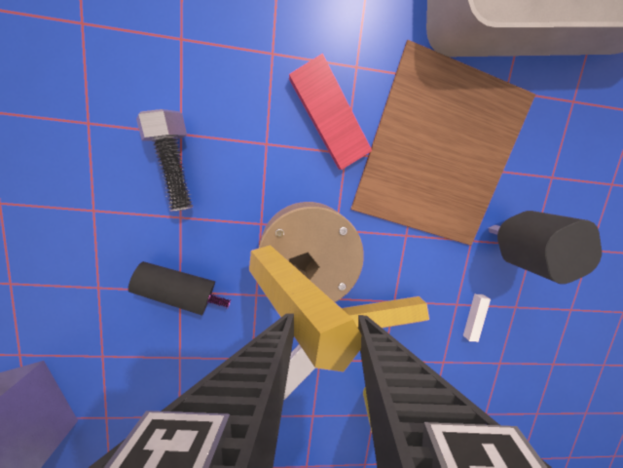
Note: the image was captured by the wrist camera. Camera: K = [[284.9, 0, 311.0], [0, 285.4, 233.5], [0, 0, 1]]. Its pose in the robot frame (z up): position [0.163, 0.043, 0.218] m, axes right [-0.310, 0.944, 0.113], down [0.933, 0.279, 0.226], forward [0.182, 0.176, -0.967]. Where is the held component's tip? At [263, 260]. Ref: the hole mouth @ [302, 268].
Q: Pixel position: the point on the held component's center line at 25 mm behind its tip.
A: [275, 273]

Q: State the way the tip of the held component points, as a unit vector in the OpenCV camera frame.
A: [-0.42, -0.23, 0.88]

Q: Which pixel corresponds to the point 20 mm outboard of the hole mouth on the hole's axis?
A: [305, 278]

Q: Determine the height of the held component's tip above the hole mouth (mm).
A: 6

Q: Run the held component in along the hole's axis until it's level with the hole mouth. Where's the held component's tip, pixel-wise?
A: [263, 257]

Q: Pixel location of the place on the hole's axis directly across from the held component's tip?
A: [303, 271]

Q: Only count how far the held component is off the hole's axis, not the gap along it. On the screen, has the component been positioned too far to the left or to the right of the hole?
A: It has been positioned too far to the left.

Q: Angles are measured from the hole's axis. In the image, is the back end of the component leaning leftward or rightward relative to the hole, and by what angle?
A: Rightward, 18°

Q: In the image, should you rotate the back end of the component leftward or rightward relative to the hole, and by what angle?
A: Leftward, 18°

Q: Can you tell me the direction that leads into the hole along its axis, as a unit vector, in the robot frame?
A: [0.00, 0.00, -1.00]

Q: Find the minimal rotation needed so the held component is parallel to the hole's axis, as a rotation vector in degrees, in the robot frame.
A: [18, 5, 0]

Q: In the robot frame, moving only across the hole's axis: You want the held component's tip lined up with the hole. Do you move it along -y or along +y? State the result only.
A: +y

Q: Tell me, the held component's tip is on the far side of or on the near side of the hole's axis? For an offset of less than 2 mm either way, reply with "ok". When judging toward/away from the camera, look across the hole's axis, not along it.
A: near side

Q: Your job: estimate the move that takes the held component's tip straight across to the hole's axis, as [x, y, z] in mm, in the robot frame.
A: [-0.1, 28.1, 0.0]

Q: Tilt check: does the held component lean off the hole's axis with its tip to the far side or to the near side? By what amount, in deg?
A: 2 degrees to the near side

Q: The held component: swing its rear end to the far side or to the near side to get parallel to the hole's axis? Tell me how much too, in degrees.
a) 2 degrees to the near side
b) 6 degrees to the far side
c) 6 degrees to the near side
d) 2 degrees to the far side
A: a

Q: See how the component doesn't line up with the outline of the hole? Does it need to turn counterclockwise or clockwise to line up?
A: counterclockwise
